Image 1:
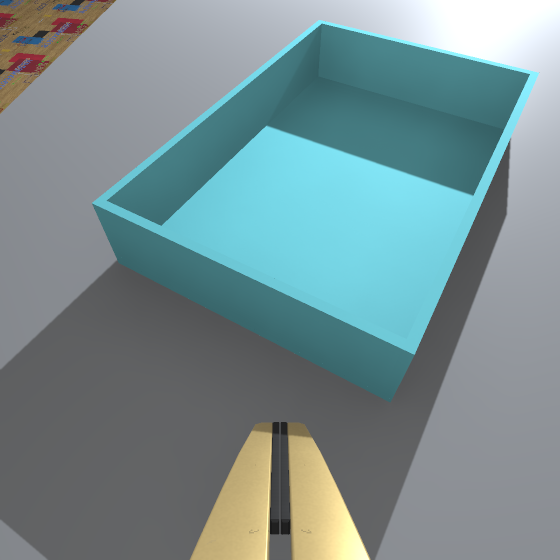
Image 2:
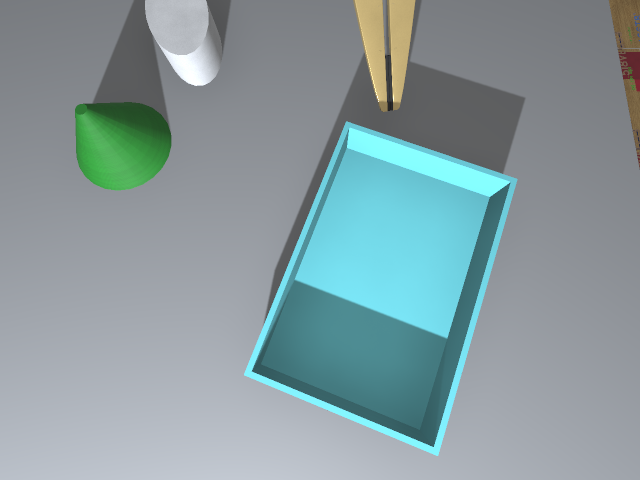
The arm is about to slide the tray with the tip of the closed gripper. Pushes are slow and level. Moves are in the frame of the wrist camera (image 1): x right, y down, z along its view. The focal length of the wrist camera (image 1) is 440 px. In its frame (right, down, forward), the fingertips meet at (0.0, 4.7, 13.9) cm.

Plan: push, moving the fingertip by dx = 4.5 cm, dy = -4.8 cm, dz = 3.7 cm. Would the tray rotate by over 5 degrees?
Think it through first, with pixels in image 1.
The push goes from (279, 427) to (393, 276).
In image 1, it goes mostly up.
The center of mass is at (343, 172). Projected to the push's height, it's at (344, 163).
The push's line passes right of the center of mass.
Pushing up, right of the center of mass, turns it counterclockwise.
Answer: Yes.
